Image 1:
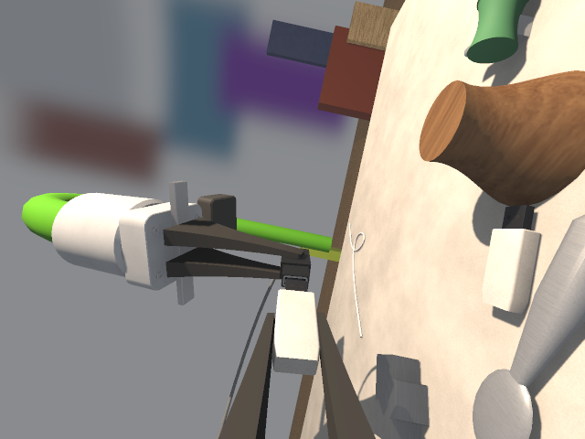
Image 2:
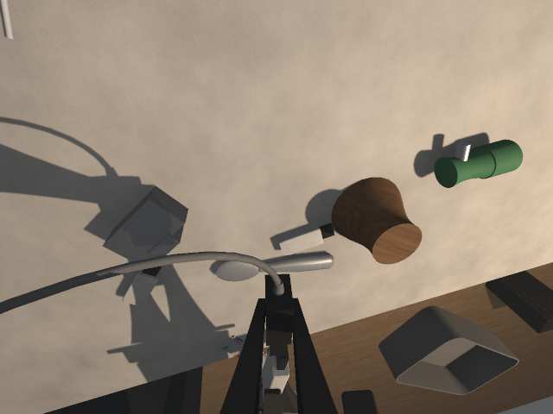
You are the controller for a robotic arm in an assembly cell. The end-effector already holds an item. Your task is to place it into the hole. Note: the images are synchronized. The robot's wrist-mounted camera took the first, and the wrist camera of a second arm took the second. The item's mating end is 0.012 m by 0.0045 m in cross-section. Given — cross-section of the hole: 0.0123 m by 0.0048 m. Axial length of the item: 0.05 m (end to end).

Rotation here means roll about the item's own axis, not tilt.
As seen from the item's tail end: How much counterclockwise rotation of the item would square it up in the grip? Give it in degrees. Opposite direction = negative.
7
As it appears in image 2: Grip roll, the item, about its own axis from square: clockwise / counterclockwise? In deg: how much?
Counterclockwise, 7°
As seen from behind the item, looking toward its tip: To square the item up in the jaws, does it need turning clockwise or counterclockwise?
Counterclockwise
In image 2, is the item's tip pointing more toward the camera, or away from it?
Toward
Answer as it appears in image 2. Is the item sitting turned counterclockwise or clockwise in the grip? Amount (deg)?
Counterclockwise, 7°
